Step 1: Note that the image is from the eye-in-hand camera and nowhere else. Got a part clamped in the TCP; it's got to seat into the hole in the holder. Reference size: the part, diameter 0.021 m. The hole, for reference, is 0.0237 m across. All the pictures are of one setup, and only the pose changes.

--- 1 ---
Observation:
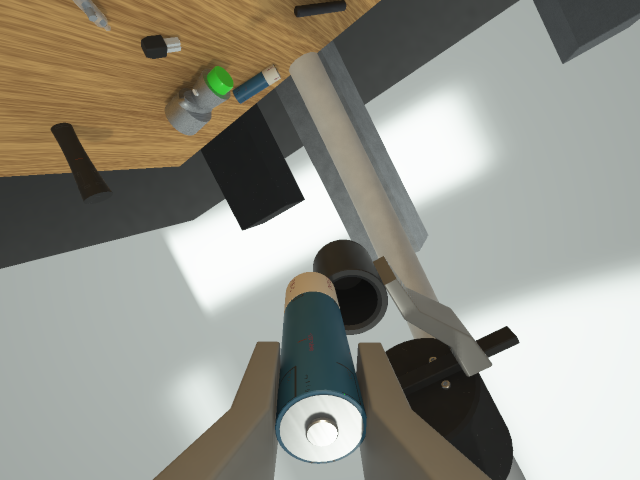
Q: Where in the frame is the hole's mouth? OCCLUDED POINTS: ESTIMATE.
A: [351, 303]
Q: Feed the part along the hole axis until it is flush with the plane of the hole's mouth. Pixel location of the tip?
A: [310, 292]
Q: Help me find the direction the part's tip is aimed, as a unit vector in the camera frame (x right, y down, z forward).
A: [-0.04, -0.30, 0.95]

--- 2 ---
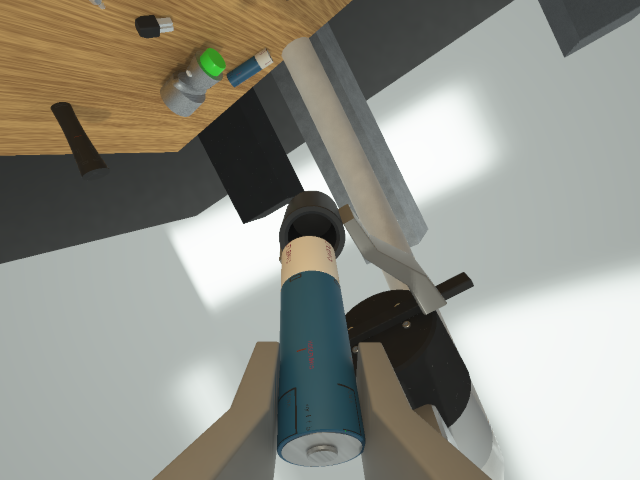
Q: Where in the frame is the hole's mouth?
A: [312, 238]
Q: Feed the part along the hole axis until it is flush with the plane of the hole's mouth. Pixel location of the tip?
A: [309, 233]
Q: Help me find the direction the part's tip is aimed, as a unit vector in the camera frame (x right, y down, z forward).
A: [-0.06, -0.62, 0.78]

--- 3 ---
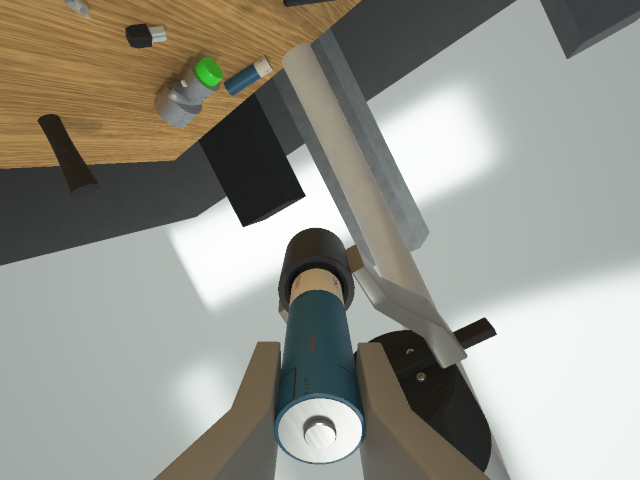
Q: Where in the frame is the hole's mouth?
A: [316, 291]
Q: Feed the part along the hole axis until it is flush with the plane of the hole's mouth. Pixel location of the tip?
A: [316, 291]
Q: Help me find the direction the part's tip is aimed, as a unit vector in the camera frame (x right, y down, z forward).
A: [0.00, -0.33, 0.94]
